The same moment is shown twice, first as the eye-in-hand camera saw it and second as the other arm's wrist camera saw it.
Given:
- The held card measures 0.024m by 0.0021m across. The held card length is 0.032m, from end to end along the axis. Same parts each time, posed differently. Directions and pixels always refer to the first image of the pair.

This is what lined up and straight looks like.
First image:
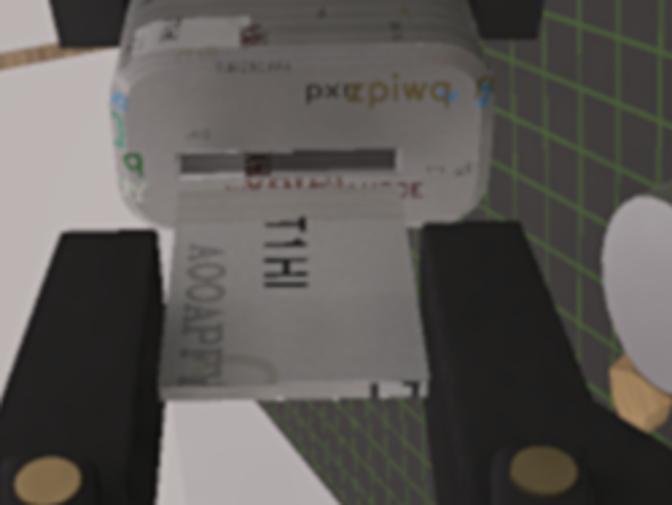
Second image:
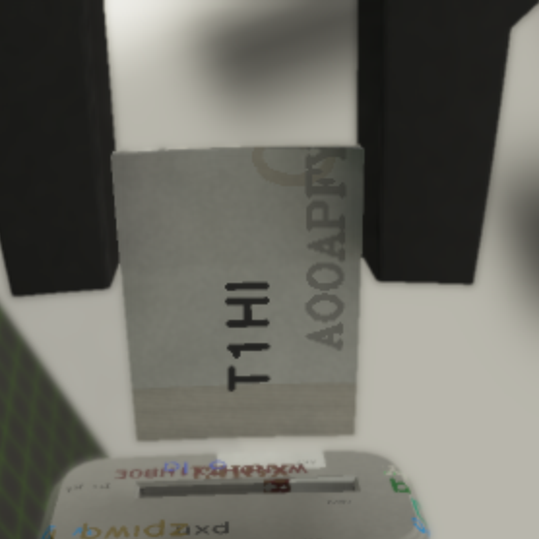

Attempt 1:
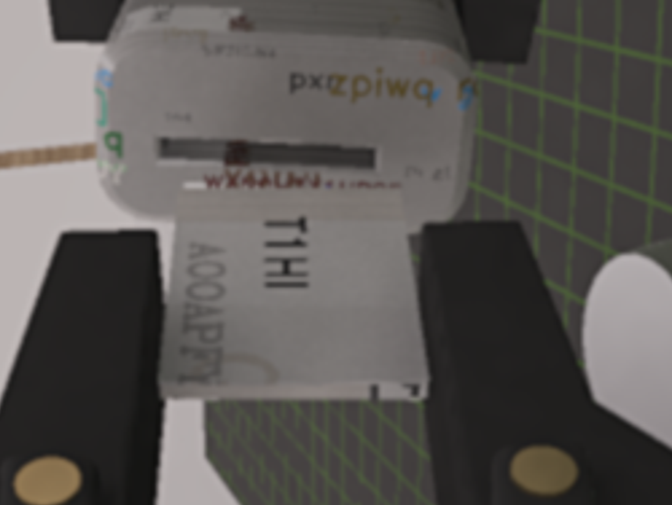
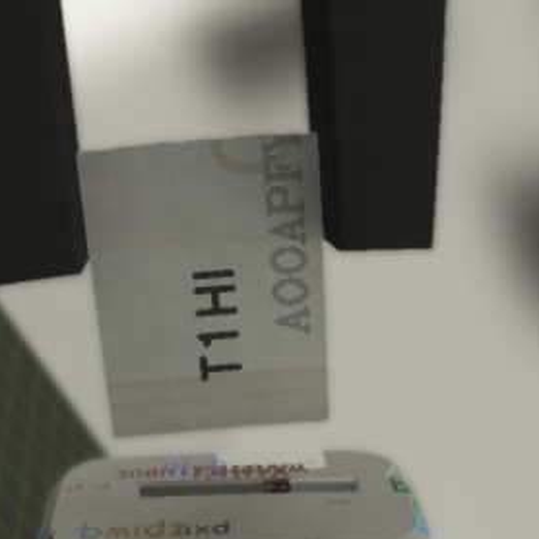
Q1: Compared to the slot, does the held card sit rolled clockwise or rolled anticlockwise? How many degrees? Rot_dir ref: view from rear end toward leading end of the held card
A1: 2° anticlockwise

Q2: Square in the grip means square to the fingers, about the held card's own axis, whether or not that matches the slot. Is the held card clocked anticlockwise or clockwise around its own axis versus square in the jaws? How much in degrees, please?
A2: 1° clockwise

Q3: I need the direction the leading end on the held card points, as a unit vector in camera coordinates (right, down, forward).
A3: [-0.01, -0.59, 0.81]

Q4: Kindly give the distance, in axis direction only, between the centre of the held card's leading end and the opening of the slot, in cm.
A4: 0.69

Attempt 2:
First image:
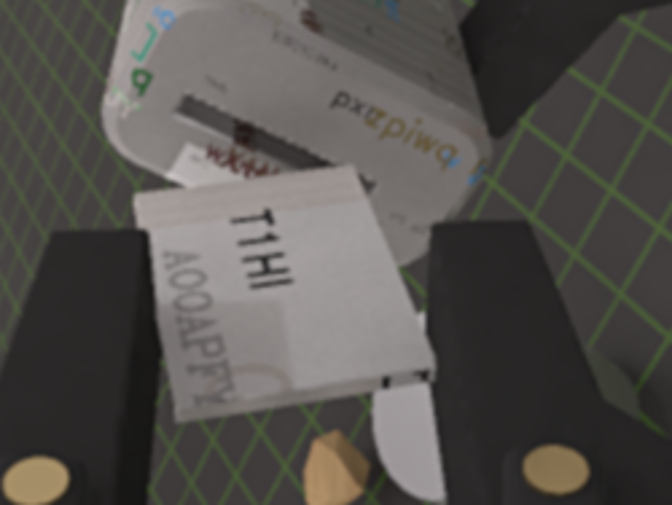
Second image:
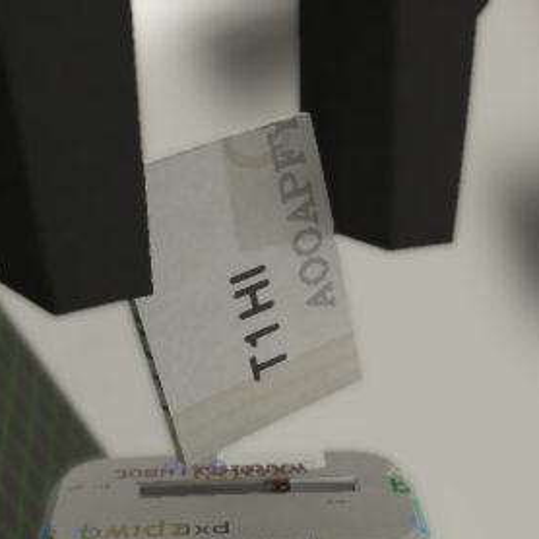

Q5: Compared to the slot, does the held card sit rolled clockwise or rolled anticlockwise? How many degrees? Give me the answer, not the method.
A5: 31° anticlockwise

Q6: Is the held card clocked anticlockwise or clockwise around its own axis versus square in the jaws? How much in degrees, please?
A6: 0°

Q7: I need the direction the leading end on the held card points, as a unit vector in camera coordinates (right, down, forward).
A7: [-0.20, -0.63, 0.75]

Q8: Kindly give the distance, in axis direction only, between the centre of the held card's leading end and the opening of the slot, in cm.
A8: 0.75

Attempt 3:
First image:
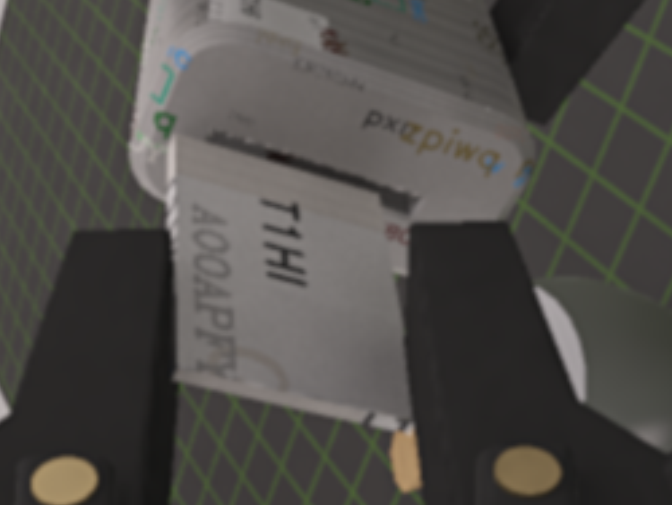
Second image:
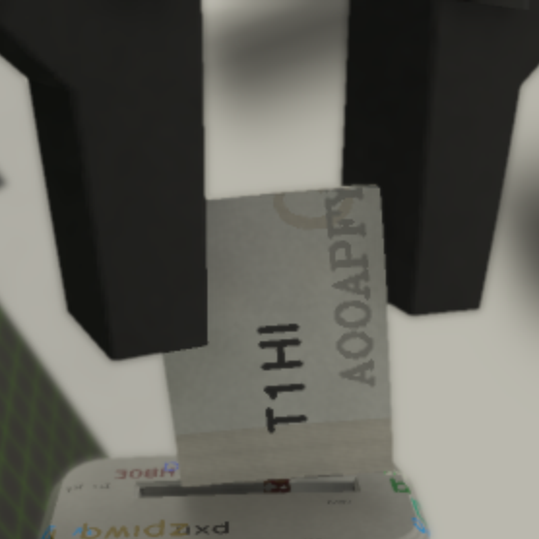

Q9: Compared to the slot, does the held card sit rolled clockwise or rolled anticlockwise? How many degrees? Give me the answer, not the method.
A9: 2° clockwise

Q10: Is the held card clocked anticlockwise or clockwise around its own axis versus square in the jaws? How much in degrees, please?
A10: 26° clockwise

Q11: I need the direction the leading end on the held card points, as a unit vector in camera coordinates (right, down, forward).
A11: [-0.07, -0.70, 0.71]

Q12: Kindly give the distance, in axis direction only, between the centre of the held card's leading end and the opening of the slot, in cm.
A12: 0.12

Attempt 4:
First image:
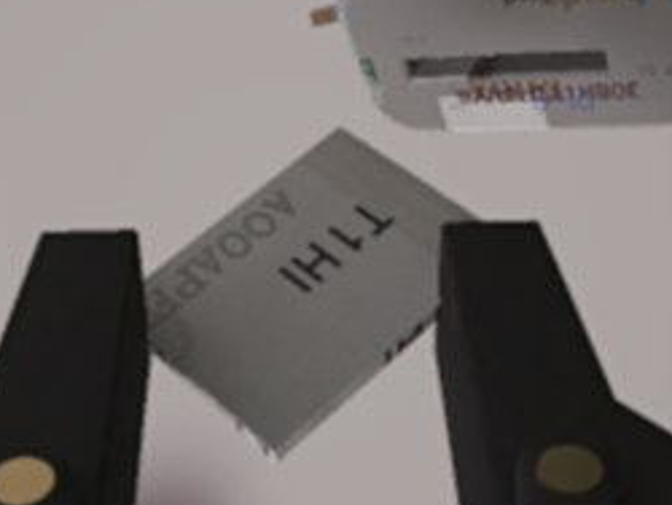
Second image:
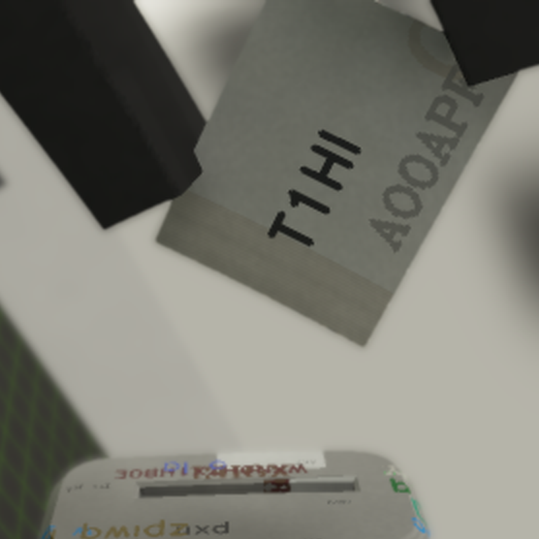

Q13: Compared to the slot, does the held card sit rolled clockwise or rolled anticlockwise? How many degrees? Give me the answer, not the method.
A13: 17° clockwise

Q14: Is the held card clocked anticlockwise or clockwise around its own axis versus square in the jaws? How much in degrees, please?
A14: 10° anticlockwise

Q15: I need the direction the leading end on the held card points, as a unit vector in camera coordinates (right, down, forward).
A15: [0.72, -0.59, 0.35]

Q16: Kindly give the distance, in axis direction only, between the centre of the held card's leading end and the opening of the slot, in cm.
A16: 2.33

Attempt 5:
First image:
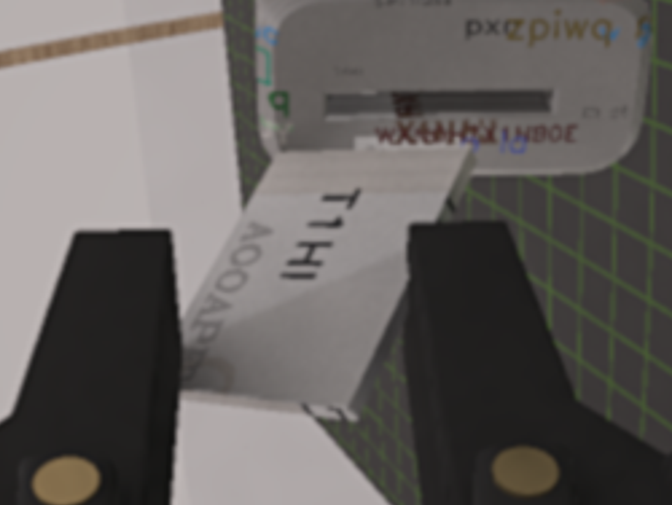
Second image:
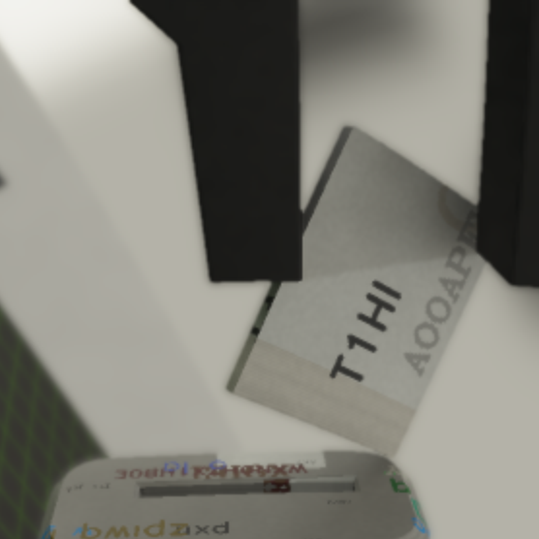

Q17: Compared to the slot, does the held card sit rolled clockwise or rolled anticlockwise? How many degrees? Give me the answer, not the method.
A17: 24° anticlockwise

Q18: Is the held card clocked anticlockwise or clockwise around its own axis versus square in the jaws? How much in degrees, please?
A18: 28° anticlockwise

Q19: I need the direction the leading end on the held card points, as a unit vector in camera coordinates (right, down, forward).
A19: [0.41, -0.76, 0.51]

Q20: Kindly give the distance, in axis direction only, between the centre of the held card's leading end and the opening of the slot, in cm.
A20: 0.62
